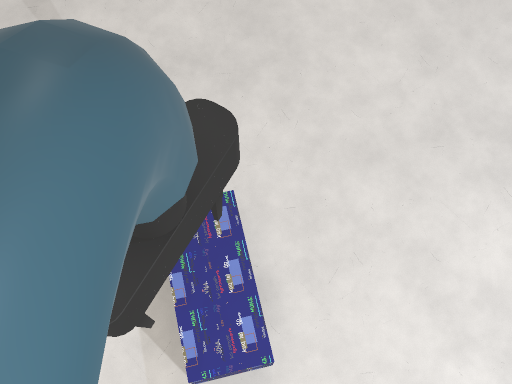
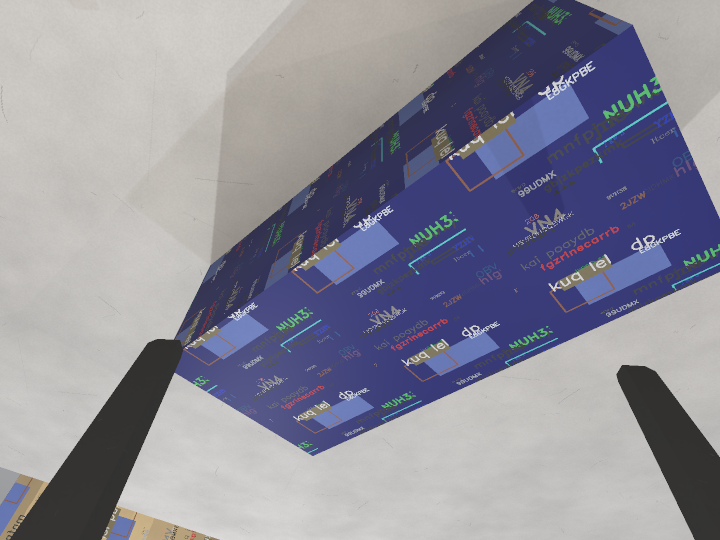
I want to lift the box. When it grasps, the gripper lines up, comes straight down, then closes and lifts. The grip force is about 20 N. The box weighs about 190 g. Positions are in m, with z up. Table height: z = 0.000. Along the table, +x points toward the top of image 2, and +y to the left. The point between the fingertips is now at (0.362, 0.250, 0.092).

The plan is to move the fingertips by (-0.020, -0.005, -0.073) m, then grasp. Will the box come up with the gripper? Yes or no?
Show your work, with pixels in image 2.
Open fingertips: (273, 240) and (536, 254)
Their height above the table: 0.019 m
Way in: a finger hits the box at (588, 324).
Answer: No

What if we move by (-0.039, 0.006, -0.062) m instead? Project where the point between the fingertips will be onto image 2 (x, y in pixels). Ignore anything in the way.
(373, 303)

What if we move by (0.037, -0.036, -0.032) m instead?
(555, 153)

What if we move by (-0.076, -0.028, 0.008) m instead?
(473, 535)

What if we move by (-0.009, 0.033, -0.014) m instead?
(274, 337)

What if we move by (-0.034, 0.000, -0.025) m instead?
(391, 368)

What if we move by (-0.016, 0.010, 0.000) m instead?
(358, 398)

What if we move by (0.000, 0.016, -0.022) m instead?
(337, 293)
